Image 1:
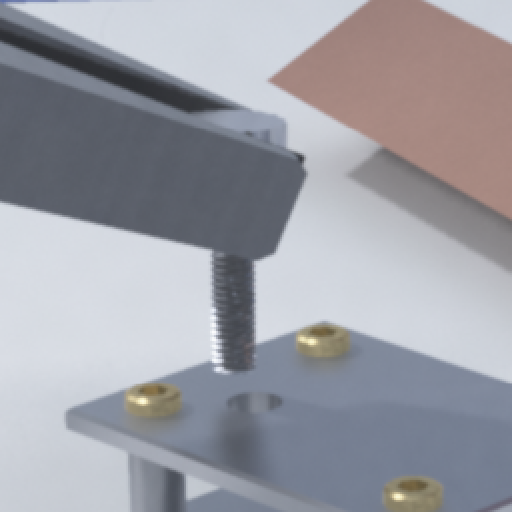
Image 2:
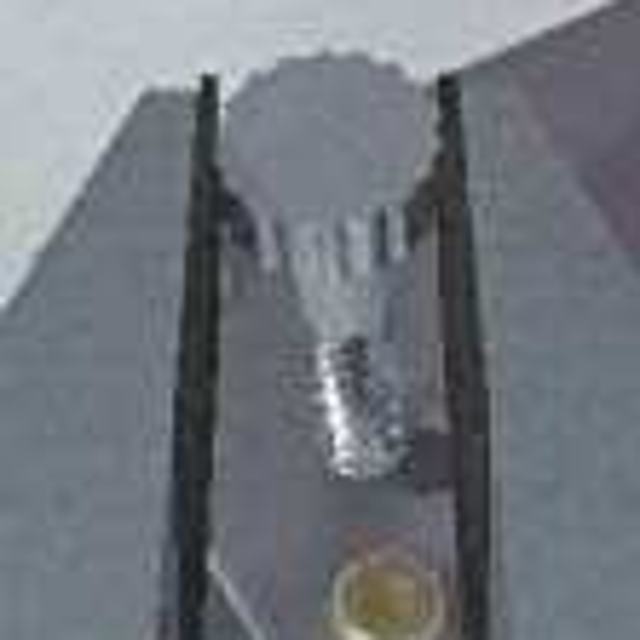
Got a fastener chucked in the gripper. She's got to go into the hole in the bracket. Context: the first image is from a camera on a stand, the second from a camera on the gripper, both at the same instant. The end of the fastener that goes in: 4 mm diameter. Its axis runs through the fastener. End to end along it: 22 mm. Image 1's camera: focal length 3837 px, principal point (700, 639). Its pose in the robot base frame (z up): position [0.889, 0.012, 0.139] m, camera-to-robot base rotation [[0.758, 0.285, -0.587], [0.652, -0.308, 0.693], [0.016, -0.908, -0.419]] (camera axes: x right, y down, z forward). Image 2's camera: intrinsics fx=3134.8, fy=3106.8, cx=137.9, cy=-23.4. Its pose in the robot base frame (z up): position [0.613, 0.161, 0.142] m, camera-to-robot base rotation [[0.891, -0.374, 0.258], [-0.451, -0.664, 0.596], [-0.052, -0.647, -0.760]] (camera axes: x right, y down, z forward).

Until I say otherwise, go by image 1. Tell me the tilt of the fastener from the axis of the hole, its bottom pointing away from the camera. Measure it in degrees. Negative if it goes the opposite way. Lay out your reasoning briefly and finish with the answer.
Bottom at (234, 368)
20 mm back along its center line: (231, 147)
If it were straight, that would be at (226, 152)
The difference has a component of 5.6 px away from the camera
At about 3.49 px/mm, that's 5.6 / 3.49 = 1.6 mm
Its tail end leans asin(1.6 / 20) = 5° that way, so its bottom points towards the camera
So: -5

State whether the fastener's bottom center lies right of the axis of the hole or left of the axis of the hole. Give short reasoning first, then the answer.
Bottom at (234, 368), hole at (254, 402)
Gap along the axis ≈ 2.4 mm
Pushed straight in, it lands at (235, 393)
Its miss has a component of 18.9 px left
Scale that way ≈ 11.37 px/mm
Offset = 18.9 / 11.37 = 1.7 mm
So: left

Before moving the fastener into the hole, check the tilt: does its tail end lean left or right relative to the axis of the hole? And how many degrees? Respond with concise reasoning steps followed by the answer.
Bottom at (234, 368)
20 mm back along its center line: (231, 147)
If it were straight, that would be at (226, 152)
The difference has a component of 5.4 px right
At about 11.63 px/mm, that's 5.4 / 11.63 = 0.5 mm
Its tail end leans asin(0.5 / 20) = 1° that way, so its bottom points left
So: right, 1°

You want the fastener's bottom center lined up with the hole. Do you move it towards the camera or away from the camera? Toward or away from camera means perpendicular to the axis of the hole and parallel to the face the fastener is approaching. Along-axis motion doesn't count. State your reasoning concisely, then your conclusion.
Image 1: bottom at (234, 368), hole at (254, 402)
Image 2: bottom at (363, 442), hole at (421, 450)
Let g be the gap along the axis, d the offset away from image 1's camera, and s the offset to the right in image 1
s ≈ -1.7 mm
In image 1 it looks 3.1 mm out along the axis: 0.93 g + 0.36 d = 3.1
In image 2 it looks -2.7 mm across the axis (right is positive): -0.98 d + 0.18 s = -2.7
Solving: g = 2.4 mm, d = 2.4 mm
So: towards
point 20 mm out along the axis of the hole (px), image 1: (246, 186)
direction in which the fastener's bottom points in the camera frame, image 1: [-0.03, 0.94, 0.34]
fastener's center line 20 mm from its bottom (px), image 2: (330, 172)
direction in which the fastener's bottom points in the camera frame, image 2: [0.12, 0.68, 0.73]
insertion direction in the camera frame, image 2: [0.05, 0.65, 0.76]
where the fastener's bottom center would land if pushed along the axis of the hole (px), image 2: (363, 469)

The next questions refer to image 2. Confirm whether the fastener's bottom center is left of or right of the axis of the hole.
left

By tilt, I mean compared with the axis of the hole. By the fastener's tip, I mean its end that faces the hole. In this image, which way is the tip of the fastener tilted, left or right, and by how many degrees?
Right, 4 degrees

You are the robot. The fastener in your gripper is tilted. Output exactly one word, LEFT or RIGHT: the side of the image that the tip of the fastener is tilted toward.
RIGHT
